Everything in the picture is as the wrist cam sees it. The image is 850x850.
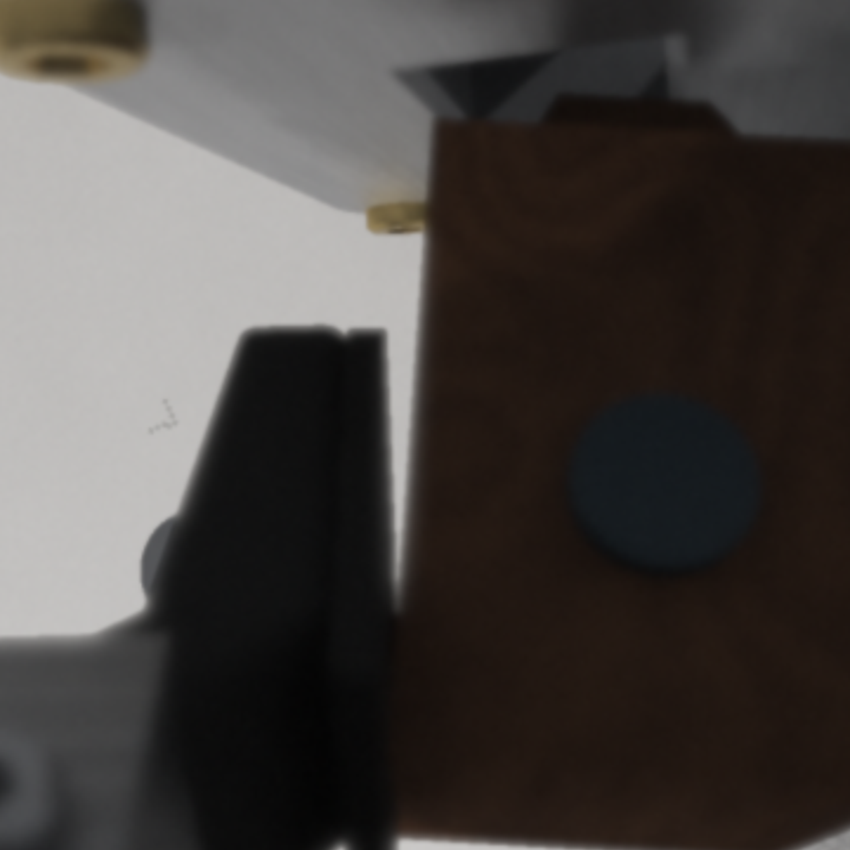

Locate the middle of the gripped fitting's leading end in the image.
[615, 172]
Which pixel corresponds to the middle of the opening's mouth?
[555, 98]
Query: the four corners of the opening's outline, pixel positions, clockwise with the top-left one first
[411, 72], [665, 41], [670, 119], [475, 140]
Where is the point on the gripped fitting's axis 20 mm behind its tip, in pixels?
[615, 463]
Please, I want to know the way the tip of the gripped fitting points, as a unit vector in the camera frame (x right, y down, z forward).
[0.06, -0.92, 0.39]
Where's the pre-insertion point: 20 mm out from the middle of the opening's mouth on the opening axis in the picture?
[575, 435]
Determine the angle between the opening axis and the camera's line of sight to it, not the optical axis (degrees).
78°
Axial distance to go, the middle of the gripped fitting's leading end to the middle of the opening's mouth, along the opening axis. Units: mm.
3.8 mm
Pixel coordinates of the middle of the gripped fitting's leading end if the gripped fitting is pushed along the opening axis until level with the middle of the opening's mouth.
[612, 110]
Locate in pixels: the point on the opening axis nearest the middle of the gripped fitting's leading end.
[559, 164]
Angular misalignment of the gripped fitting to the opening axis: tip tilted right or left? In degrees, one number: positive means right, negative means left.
3
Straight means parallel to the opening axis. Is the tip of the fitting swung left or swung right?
It's swung right.
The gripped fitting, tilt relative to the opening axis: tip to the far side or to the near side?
Far side
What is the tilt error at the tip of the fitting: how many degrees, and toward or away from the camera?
28° away from the camera
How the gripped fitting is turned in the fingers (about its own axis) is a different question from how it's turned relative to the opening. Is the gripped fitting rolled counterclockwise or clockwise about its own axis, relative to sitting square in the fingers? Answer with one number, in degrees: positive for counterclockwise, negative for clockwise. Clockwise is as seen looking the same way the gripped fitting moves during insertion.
0
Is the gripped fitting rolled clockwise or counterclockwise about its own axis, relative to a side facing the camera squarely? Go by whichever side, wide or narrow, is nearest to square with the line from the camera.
Clockwise
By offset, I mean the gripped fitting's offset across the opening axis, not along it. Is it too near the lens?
No
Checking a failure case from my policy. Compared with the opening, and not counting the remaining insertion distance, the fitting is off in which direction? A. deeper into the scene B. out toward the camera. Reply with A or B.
A
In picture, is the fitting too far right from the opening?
Yes
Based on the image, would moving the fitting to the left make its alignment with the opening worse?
No
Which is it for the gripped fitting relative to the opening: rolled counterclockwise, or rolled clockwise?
Clockwise
